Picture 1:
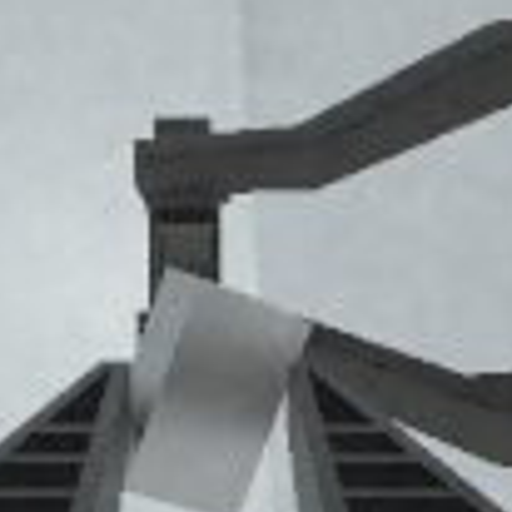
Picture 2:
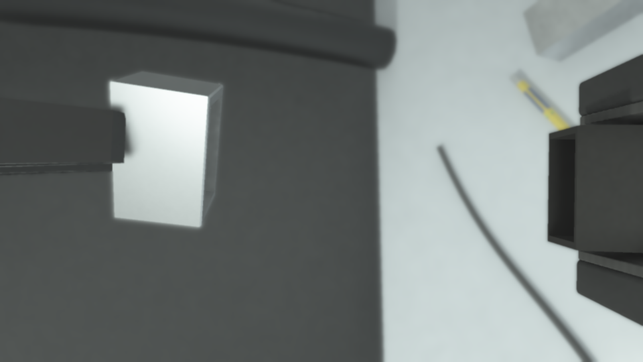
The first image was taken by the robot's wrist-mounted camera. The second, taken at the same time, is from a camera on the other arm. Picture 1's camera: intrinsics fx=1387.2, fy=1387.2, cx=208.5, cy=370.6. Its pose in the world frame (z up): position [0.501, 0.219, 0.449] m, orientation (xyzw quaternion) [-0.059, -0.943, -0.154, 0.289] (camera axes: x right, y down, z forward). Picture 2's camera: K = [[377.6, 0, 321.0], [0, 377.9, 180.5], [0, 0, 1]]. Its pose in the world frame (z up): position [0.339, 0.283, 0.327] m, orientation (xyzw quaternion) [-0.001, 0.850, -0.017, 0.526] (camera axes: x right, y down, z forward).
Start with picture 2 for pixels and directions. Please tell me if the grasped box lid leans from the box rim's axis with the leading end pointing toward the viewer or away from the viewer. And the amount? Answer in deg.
Away, 14°
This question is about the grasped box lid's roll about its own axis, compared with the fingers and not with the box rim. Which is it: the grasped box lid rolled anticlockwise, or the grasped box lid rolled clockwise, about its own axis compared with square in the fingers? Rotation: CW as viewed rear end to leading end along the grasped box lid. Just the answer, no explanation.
Clockwise
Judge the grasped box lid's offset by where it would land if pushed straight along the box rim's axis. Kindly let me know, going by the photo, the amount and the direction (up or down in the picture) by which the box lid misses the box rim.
Up, 5.3 mm
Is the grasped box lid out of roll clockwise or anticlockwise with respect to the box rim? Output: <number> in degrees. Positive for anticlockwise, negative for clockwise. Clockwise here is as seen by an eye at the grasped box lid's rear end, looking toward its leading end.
-22
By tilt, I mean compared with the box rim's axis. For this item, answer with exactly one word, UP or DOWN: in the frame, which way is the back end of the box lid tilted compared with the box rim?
UP
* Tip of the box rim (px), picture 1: [185, 283]
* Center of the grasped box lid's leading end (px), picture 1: [184, 378]
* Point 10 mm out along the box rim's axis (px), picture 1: [185, 300]
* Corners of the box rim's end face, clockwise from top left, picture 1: [155, 224], [213, 224], [213, 340], [156, 341]
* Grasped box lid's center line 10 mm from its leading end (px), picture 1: [205, 395]
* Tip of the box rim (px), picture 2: [561, 187]
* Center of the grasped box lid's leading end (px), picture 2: [212, 154]
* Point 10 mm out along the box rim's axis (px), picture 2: [501, 186]
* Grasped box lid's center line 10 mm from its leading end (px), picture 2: [159, 146]
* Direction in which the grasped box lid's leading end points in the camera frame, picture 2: [0.98, 0.13, 0.13]
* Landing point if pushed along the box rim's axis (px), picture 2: [560, 157]
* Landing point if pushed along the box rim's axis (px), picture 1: [183, 252]
